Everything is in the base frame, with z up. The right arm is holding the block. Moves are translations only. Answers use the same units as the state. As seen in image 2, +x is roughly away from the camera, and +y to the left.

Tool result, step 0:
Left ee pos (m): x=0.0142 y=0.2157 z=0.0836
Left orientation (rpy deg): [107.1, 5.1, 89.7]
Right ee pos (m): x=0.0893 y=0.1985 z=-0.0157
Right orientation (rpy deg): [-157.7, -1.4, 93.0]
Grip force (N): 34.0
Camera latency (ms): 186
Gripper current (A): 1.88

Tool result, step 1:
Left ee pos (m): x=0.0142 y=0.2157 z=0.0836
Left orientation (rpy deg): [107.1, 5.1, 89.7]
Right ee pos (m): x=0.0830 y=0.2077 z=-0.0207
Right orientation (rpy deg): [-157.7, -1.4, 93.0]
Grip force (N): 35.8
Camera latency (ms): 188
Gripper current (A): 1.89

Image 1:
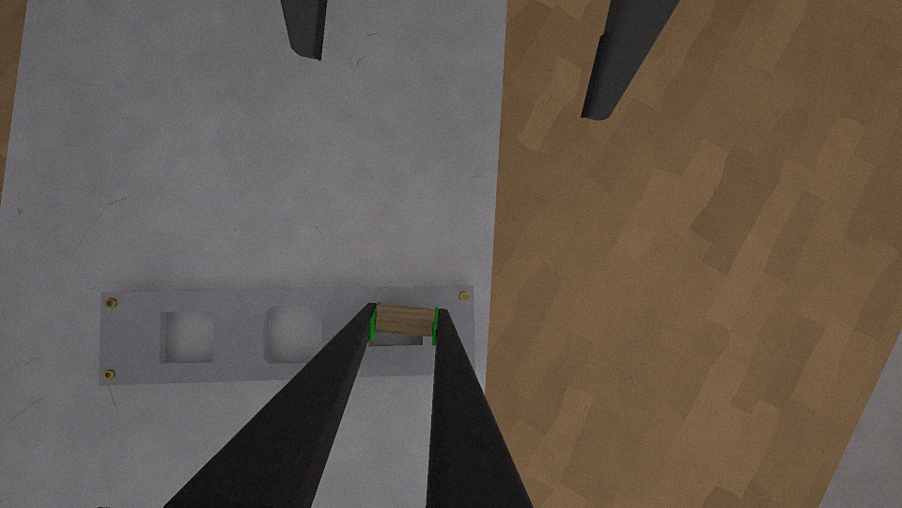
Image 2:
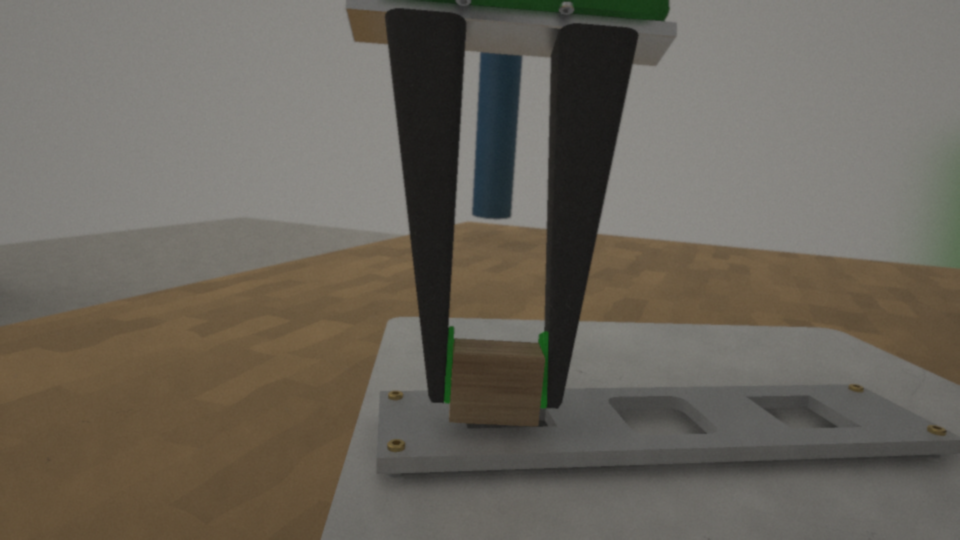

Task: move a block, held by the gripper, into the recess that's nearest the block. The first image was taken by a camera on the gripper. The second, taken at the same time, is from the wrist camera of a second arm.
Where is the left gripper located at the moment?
x=0.0142 y=0.2157 z=0.0836
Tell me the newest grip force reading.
35.8 N
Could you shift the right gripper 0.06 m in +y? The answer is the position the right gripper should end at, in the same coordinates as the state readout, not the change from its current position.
x=0.0830 y=0.2677 z=-0.0207
